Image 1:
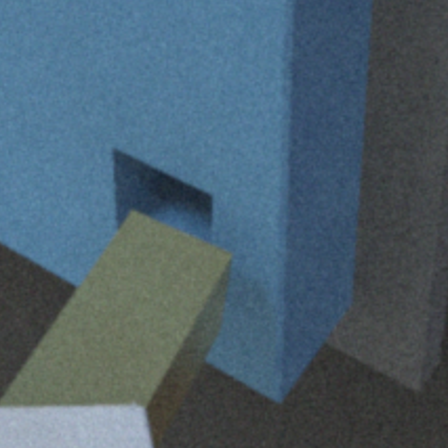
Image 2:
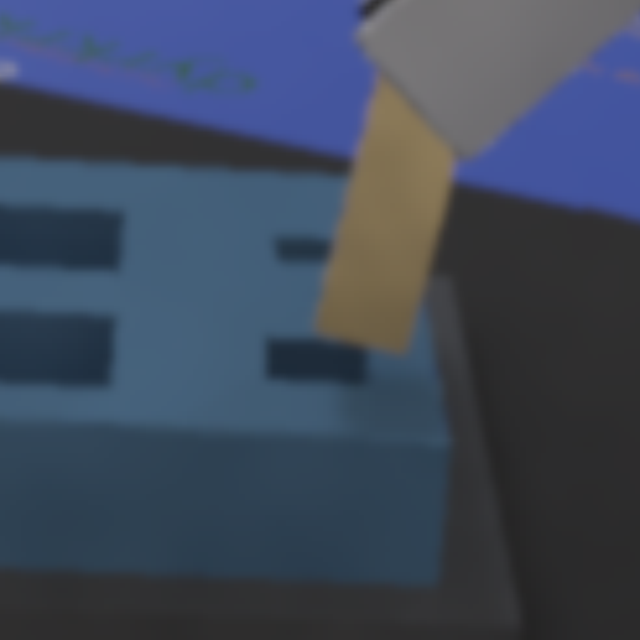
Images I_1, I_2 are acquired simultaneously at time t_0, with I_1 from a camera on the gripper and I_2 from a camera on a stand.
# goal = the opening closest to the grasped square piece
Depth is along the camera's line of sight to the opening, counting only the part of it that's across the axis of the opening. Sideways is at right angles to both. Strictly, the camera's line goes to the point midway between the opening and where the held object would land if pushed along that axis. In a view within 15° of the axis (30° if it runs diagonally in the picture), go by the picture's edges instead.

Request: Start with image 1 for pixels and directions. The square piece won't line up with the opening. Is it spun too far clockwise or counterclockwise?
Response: It's spun 5° too far clockwise.

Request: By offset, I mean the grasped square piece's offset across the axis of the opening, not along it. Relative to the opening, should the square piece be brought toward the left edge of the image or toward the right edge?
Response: It should be brought toward the left edge.

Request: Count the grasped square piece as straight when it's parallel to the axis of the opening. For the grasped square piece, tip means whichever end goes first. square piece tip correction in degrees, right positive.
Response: 7

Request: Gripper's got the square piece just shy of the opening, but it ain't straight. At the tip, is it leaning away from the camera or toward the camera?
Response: Away

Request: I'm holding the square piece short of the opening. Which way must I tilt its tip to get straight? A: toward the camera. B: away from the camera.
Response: A

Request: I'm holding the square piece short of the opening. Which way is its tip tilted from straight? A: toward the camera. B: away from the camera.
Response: B
